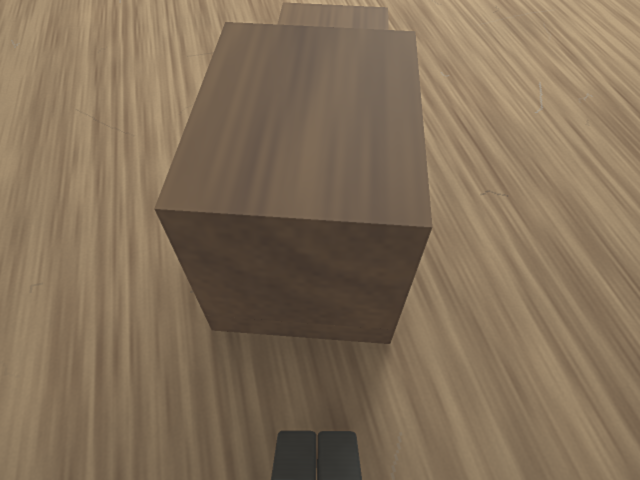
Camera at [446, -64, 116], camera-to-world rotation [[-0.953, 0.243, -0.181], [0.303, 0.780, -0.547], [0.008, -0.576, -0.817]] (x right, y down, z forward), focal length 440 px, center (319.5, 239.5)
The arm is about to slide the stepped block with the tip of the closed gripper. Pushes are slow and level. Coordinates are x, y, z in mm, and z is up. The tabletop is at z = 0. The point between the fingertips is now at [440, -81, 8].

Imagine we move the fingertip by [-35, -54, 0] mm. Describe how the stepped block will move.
It slides, and turns counterclockwise by about 10° (seen from above).

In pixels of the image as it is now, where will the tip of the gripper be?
[374, 233]

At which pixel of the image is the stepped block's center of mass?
[315, 153]
